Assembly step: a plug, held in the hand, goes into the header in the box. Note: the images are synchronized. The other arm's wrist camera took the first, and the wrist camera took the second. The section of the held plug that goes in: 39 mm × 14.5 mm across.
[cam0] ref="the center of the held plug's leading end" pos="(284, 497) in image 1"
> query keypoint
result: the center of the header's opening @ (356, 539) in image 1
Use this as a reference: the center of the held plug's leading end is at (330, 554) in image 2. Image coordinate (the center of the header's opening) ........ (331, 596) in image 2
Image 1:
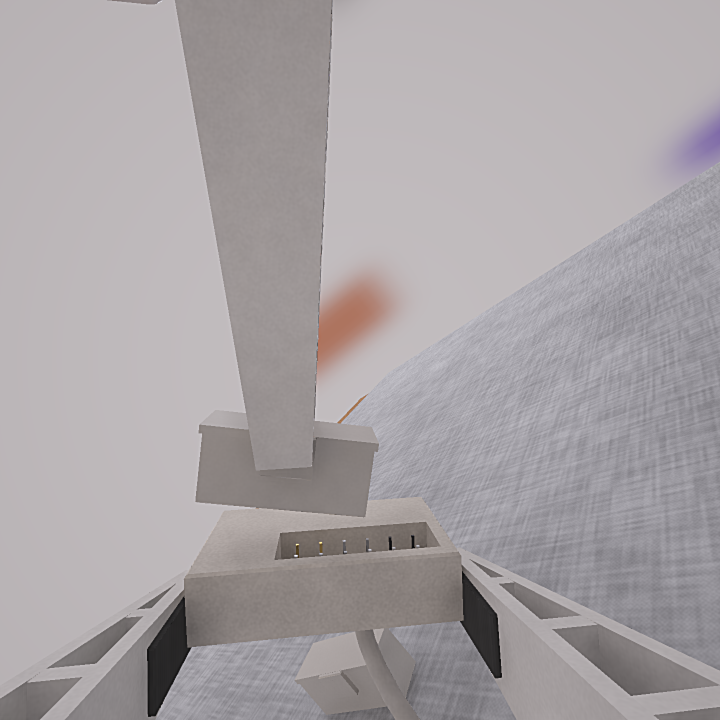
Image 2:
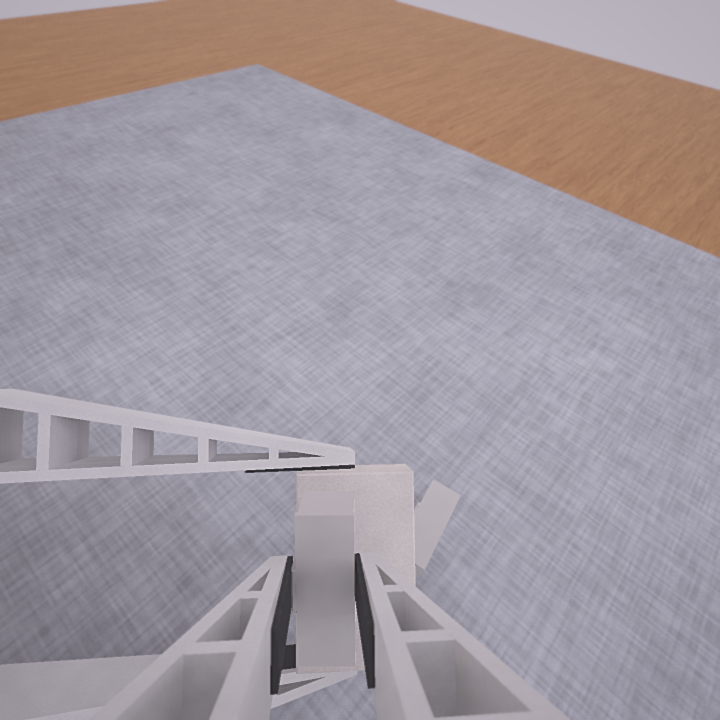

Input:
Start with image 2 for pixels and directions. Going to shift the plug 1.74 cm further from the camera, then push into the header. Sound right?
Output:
No. Tilt the plug's back end 4.3 degrees to the right and 9.6 degrees nearer to the camera, pivoting on its leading end. Then make that move, and guide it straight in.
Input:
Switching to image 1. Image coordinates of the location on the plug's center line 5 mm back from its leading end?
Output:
(286, 478)
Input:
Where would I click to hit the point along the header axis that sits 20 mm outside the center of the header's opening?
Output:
(353, 460)
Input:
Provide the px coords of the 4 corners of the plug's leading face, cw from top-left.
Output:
(211, 478), (359, 492), (365, 518), (195, 502)
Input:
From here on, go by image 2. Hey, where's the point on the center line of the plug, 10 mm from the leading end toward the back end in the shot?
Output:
(327, 573)
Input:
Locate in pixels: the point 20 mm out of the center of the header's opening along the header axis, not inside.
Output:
(331, 630)
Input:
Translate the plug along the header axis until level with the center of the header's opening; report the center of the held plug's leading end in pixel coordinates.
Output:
(330, 540)
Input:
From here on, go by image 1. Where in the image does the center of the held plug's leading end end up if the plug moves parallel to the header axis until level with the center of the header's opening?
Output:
(286, 545)
